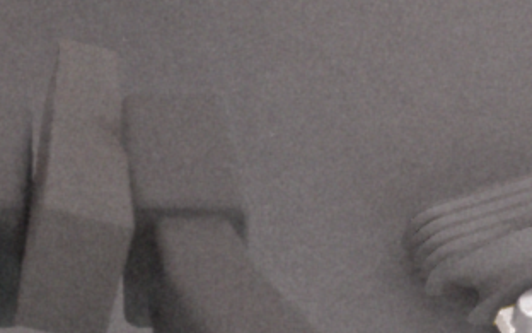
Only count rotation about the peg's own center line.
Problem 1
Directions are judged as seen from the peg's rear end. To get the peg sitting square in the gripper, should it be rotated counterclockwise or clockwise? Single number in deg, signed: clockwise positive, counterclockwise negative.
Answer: -14
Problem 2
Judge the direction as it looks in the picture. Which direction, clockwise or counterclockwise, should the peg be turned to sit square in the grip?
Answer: Counterclockwise
